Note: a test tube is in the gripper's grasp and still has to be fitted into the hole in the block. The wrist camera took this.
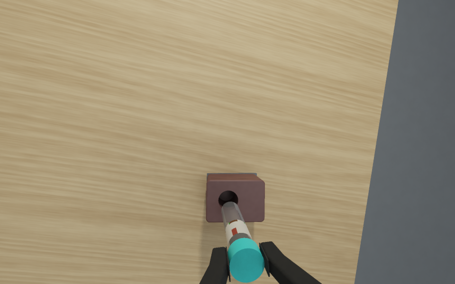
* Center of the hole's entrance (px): [228, 200]
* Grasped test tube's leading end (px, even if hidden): [230, 210]
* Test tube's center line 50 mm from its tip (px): [236, 232]
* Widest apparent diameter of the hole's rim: 20 px
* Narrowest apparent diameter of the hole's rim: 20 px
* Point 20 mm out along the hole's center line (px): [229, 205]
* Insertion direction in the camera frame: [-0.07, 0.00, 1.00]
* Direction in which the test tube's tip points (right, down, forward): [-0.10, -0.06, 0.99]

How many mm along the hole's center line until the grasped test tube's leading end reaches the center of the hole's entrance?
Hard to tell from nearly end-on: probably 12 to 39 mm. A look from the side would settle it.
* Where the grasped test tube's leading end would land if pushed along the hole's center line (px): [228, 205]
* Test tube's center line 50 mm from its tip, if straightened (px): [234, 228]

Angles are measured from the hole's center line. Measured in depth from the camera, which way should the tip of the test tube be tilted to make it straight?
Away from the camera

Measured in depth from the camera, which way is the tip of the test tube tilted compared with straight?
Toward the camera

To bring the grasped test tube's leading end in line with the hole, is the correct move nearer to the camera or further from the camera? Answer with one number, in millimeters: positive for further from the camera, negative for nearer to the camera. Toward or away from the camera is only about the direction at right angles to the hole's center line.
-5.9

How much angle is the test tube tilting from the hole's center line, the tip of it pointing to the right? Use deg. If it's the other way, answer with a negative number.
-1
